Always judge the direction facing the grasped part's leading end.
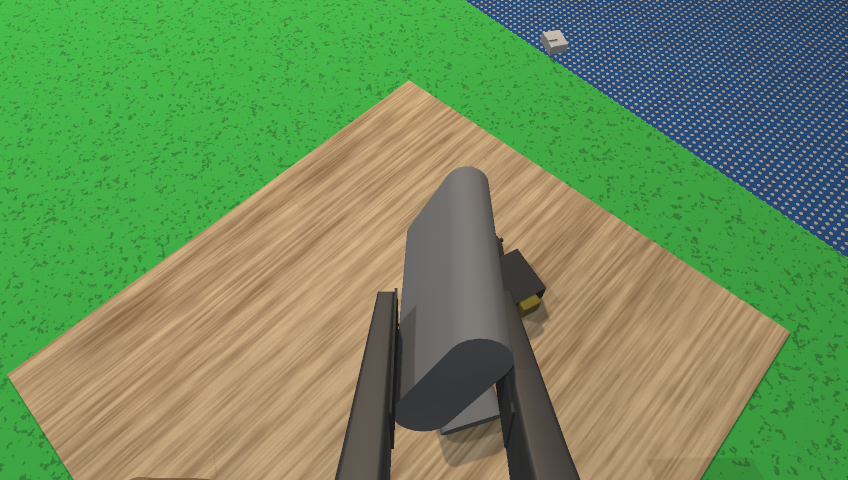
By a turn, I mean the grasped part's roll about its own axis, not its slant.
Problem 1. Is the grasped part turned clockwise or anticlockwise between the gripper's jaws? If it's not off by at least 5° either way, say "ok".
Anticlockwise
